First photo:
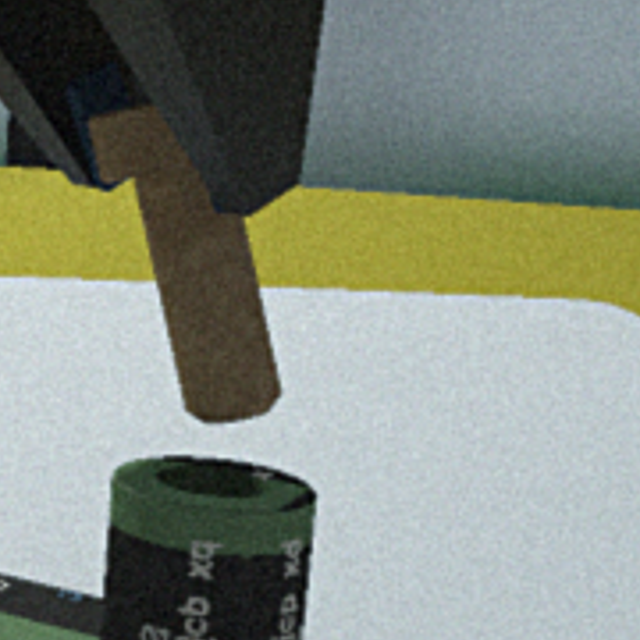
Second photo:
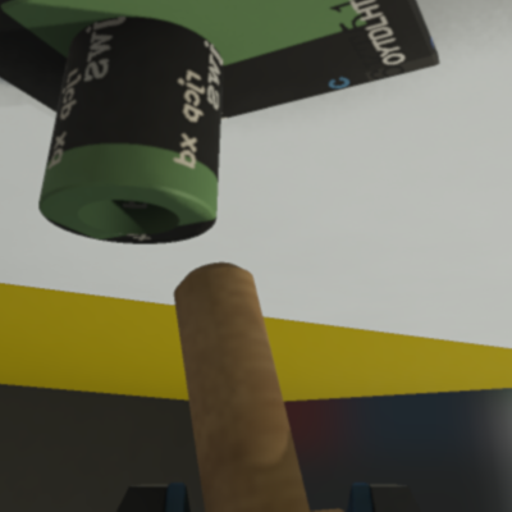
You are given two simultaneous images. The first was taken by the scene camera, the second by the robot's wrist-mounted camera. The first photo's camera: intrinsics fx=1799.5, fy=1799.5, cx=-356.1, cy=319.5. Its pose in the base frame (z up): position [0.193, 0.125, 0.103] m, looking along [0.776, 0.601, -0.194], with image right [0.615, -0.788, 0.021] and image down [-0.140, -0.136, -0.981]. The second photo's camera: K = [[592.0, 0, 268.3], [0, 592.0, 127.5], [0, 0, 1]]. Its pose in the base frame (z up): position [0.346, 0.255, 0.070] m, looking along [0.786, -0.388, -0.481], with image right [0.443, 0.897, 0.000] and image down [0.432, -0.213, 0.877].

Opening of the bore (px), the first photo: [213, 481]
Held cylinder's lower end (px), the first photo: [236, 416]
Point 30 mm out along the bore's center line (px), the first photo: [233, 245]
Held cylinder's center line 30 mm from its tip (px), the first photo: [188, 198]
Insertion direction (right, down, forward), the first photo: [-0.02, 0.98, 0.19]
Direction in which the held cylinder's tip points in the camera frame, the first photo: [0.23, 0.97, 0.05]
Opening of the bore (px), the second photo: [129, 218]
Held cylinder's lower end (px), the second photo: [211, 275]
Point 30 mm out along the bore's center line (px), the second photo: [100, 459]
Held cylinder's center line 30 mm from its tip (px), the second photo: [252, 488]
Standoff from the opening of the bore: 4.6 mm
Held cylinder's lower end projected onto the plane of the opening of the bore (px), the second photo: [213, 247]
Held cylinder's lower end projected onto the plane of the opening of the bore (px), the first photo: [233, 449]
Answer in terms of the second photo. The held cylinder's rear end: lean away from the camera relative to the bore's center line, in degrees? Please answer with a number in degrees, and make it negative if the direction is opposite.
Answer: -12
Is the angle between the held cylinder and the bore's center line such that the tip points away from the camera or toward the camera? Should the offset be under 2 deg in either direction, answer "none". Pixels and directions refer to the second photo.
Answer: Away
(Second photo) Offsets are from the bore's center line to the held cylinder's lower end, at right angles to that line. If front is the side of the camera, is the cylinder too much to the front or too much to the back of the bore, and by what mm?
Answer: Too much to the back, 11.8 mm.
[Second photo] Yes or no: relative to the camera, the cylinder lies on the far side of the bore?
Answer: Yes
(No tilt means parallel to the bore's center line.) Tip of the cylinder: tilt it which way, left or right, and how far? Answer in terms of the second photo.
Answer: 12° to the right
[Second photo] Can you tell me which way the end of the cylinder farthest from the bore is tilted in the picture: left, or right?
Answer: Right
